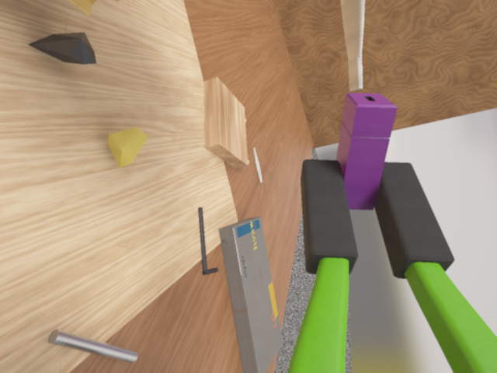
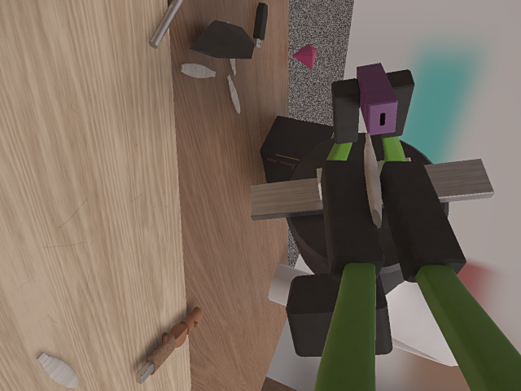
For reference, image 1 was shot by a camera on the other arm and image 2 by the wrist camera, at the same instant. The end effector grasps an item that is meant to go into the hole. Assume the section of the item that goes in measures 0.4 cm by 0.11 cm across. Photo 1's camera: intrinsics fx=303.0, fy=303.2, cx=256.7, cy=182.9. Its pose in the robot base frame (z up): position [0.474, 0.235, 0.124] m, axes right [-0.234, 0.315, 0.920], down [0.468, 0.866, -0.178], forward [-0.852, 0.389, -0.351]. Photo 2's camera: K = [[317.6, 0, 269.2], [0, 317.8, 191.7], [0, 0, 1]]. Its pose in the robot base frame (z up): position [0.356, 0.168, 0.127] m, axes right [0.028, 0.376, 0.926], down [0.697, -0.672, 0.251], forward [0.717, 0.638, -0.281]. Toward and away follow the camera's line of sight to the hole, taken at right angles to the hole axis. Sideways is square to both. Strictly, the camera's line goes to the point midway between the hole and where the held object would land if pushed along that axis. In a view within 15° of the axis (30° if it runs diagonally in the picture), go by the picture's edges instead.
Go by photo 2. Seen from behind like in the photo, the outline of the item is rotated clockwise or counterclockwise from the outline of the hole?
counterclockwise
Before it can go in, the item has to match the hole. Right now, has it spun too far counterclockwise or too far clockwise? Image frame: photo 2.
counterclockwise
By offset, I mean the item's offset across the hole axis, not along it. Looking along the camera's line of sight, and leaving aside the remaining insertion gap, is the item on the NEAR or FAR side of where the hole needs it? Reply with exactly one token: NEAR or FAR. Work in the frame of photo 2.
FAR
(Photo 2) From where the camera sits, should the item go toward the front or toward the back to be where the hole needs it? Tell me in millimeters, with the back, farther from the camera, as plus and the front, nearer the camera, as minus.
-3.1 mm
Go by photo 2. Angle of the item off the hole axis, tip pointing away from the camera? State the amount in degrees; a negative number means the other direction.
19
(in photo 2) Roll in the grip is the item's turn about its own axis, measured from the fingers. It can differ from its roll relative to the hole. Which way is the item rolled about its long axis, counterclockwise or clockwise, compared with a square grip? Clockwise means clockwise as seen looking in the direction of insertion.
counterclockwise
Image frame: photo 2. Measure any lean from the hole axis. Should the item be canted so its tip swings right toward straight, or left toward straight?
Left
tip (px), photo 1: [356, 89]
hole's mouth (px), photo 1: [369, 98]
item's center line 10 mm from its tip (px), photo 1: [353, 33]
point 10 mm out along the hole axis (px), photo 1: [379, 45]
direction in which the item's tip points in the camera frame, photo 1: [0.10, 0.98, 0.18]
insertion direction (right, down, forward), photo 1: [-0.01, 0.88, 0.48]
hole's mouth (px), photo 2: [382, 119]
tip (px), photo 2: [368, 139]
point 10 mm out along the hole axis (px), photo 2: [390, 140]
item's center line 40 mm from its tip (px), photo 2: [376, 213]
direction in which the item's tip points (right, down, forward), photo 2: [0.23, -0.48, 0.85]
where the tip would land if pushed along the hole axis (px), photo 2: [367, 133]
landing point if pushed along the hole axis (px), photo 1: [353, 103]
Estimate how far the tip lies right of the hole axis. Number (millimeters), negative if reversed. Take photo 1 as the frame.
-2.9
